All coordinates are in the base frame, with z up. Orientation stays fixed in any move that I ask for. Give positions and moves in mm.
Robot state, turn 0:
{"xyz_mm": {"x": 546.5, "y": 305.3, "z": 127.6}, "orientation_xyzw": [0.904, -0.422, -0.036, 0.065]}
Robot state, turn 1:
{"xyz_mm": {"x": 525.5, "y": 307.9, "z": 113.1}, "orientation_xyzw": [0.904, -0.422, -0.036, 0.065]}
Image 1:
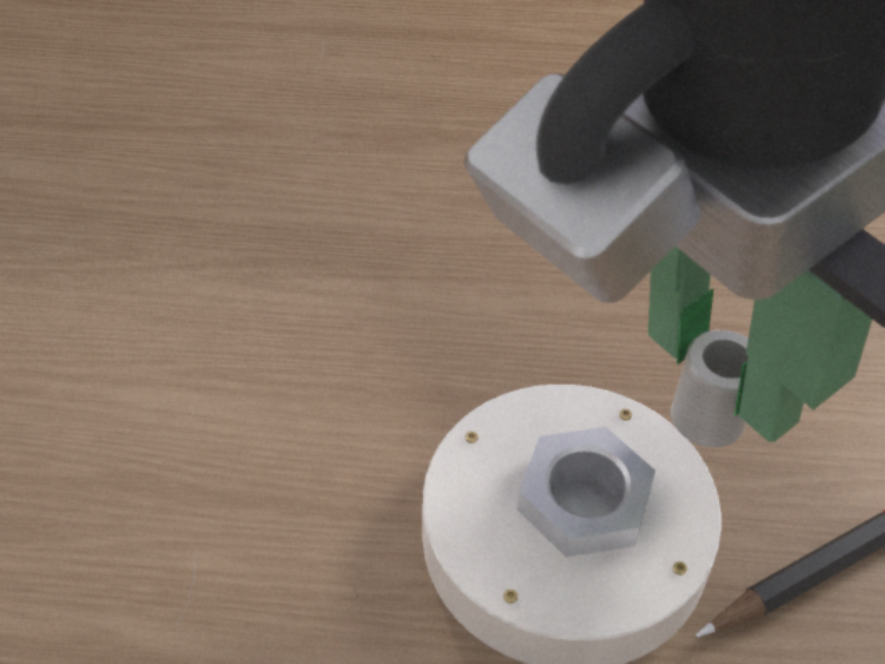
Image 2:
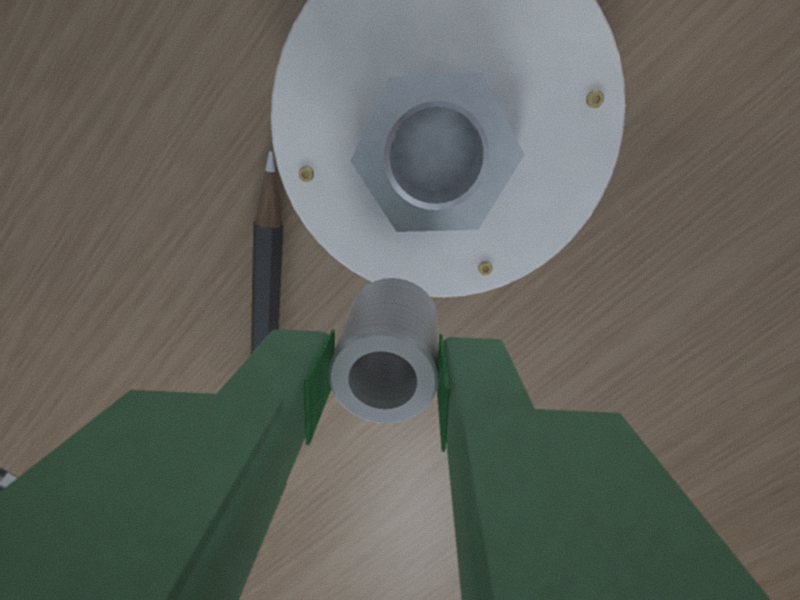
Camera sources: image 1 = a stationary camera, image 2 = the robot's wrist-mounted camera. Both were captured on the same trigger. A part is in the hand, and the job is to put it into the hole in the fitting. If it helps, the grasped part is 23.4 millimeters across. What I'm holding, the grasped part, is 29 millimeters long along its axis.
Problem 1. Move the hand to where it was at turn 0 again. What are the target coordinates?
{"x": 546.5, "y": 305.3, "z": 127.6}
